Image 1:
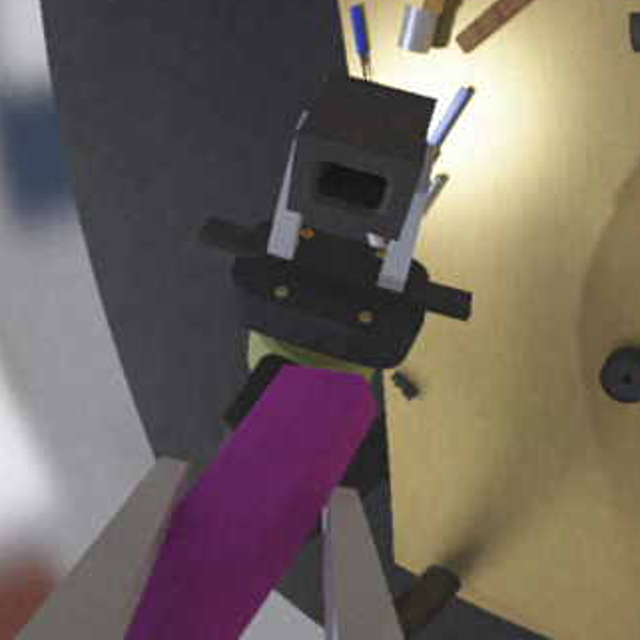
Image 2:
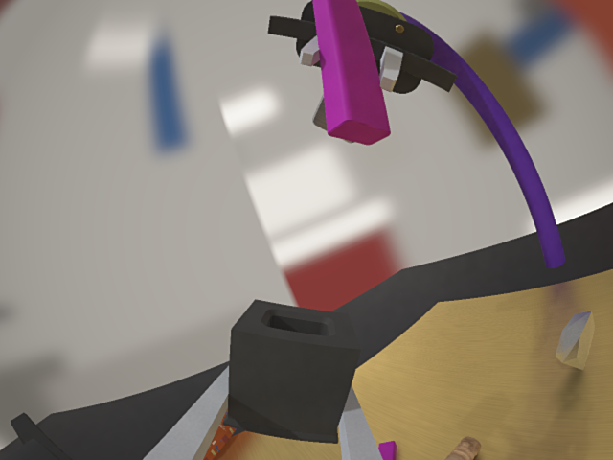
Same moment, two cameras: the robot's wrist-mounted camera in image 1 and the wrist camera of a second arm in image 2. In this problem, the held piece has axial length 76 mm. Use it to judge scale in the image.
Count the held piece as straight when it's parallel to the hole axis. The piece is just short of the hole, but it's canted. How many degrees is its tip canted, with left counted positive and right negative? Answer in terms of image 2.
-12°
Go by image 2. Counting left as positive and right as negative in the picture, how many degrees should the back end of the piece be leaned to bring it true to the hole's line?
-12°
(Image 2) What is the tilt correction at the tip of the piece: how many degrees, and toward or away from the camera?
4° away from the camera
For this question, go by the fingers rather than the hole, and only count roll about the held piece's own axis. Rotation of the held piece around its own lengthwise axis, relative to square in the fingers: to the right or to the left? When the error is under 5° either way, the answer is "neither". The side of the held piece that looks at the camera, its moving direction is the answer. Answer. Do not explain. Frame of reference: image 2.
Right
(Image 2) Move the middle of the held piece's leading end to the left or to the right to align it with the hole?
Left
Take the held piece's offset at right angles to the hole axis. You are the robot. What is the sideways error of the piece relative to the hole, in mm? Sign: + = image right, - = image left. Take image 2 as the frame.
+10 mm
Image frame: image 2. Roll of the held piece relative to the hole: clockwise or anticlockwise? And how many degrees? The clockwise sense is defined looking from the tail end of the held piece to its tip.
Anticlockwise, 30°
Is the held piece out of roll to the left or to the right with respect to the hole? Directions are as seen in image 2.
Right
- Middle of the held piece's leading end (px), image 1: (330, 388)
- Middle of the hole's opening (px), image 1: (350, 189)
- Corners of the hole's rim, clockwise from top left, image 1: (320, 163), (388, 181), (378, 215), (314, 197)
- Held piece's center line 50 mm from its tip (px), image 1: (184, 598)
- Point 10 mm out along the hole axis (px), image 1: (342, 211)
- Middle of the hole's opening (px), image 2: (299, 321)
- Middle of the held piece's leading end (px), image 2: (360, 134)
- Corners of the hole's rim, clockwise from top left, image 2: (272, 309), (328, 318), (330, 334), (265, 323)
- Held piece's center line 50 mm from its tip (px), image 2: (342, 32)
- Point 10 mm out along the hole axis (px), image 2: (303, 292)
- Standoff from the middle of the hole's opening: 62 mm
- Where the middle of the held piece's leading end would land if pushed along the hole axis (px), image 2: (330, 326)
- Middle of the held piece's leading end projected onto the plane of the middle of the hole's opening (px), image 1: (384, 200)
